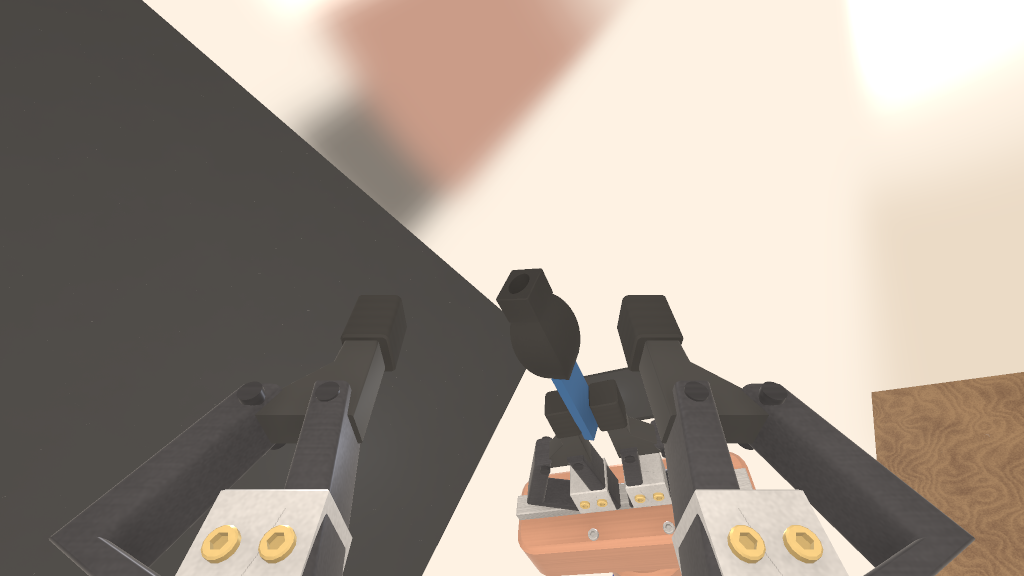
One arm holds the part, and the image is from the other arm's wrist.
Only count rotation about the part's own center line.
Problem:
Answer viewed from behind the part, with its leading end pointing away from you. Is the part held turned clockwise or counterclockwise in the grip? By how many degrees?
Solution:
counterclockwise, 19°
